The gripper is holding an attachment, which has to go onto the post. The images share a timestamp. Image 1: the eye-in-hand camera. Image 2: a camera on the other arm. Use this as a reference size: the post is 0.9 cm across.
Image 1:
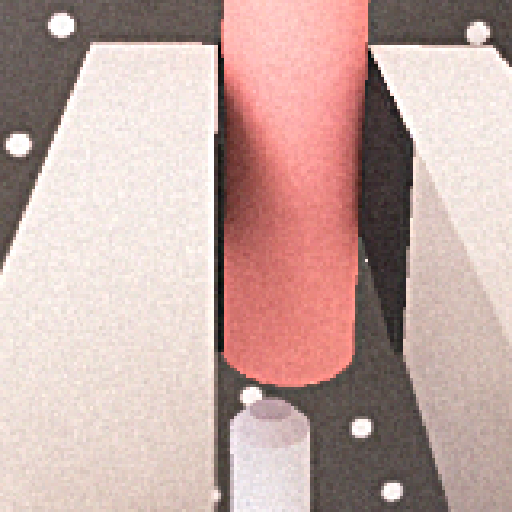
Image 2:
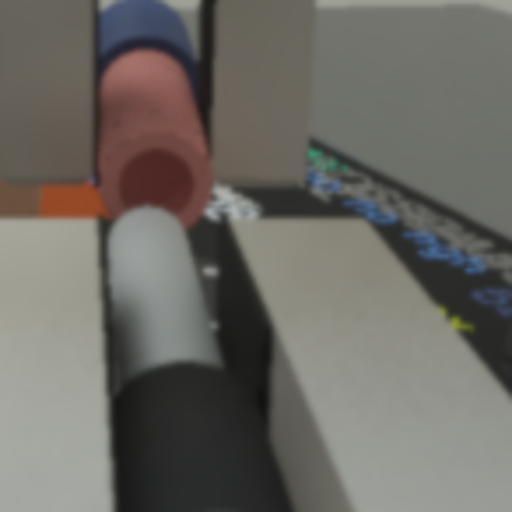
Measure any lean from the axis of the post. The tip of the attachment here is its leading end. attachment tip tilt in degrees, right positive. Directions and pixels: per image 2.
-2

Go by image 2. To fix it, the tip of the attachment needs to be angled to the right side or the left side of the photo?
It needs to be angled to the right side.

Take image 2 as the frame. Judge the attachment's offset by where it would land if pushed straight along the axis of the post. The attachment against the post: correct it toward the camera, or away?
away

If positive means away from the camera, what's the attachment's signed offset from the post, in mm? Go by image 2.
-3.7 mm

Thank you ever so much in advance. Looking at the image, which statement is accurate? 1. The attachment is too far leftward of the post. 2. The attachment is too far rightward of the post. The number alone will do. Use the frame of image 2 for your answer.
2

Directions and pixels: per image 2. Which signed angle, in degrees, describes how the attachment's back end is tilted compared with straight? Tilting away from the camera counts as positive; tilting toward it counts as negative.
-3°

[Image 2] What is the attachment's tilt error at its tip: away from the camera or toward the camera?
The tip is off by 3° away from the camera.

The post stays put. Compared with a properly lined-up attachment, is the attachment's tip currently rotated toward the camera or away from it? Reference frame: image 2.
The tip is rotated 3° away from the camera.
